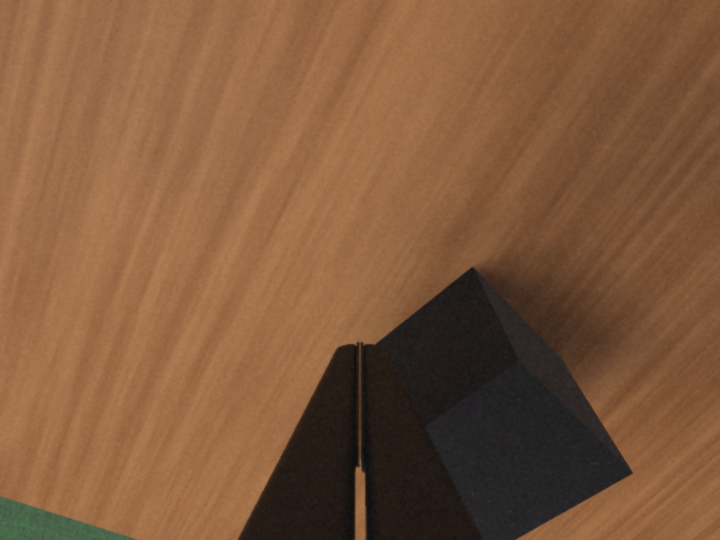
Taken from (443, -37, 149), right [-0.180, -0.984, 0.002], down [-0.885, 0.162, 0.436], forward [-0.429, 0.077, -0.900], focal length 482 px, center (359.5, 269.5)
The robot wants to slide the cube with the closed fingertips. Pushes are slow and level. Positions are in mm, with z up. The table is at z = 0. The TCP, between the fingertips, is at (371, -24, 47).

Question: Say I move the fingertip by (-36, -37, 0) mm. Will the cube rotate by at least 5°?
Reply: Yes.

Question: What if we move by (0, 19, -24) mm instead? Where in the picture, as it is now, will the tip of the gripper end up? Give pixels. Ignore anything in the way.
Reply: (297, 314)

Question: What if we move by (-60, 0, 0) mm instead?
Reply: (394, 508)
